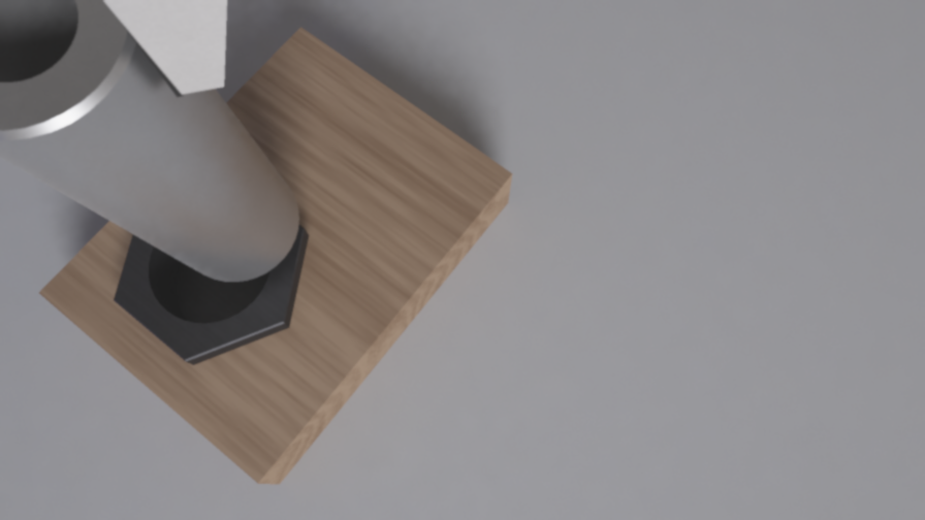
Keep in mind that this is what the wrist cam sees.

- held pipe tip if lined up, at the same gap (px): [201, 256]
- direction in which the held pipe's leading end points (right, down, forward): [0.01, 0.23, 0.97]
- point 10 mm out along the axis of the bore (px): [196, 251]
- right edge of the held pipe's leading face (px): [299, 221]
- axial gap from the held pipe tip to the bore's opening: 6 mm
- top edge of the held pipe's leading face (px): [241, 163]
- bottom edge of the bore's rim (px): [203, 323]
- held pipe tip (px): [237, 221]

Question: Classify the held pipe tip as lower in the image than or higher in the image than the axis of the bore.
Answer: higher

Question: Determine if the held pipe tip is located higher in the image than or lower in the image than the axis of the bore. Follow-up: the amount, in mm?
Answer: 10 mm higher
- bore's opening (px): [210, 263]

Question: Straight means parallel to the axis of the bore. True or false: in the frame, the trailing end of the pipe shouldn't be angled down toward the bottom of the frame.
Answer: True
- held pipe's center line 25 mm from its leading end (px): [203, 191]
